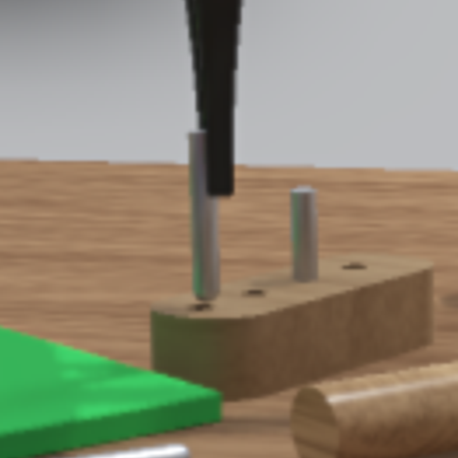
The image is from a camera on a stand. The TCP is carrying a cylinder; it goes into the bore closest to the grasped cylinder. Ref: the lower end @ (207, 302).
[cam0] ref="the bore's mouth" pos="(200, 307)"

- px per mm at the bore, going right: 4.6
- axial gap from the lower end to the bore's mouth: 1 mm
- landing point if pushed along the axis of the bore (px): (207, 308)

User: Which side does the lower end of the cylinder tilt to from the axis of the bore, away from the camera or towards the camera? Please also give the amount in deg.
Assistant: towards, 4 degrees

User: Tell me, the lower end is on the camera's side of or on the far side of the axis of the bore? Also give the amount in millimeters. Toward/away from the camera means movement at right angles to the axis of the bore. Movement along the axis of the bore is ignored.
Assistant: Hard to tell from this view: probably between 10 mm to the camera's side and 7 mm to the far side. I'd look again from closer, or from another side.
